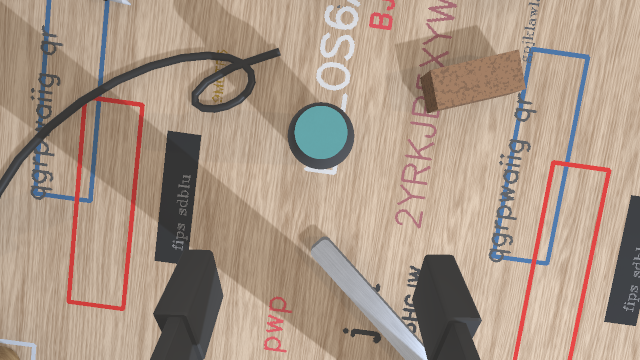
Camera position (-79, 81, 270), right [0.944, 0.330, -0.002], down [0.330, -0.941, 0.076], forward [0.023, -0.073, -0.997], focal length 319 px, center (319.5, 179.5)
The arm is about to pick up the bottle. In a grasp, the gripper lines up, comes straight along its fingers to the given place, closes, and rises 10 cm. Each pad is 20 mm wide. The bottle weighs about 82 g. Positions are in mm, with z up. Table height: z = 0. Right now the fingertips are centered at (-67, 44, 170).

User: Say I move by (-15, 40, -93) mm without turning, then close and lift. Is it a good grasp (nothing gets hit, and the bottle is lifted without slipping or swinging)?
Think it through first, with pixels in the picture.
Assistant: Open fingertips: (264, 148) and (371, 150)
Their height above the table: 77 mm
Way in: clear.
The fingers overlap it by 22 mm from their tips.
Width at the pads: 29 mm
Once gripped, the pads press on it about 30° from head-on.
Weight: about 82 g
Center of mass: (320, 138)
The pads can hold that.
Answer: Yes

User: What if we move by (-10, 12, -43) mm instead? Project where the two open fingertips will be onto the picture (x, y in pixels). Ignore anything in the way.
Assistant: (235, 207) and (377, 210)

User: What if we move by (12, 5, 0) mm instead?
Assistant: (258, 273) and (457, 277)

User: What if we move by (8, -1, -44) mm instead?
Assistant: (264, 245) and (403, 248)

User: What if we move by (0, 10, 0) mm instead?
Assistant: (228, 246) and (427, 250)

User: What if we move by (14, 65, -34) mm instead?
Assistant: (324, 110) and (479, 113)

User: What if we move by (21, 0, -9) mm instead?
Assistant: (282, 284) and (465, 287)

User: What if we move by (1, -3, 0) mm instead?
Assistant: (219, 283) and (417, 287)
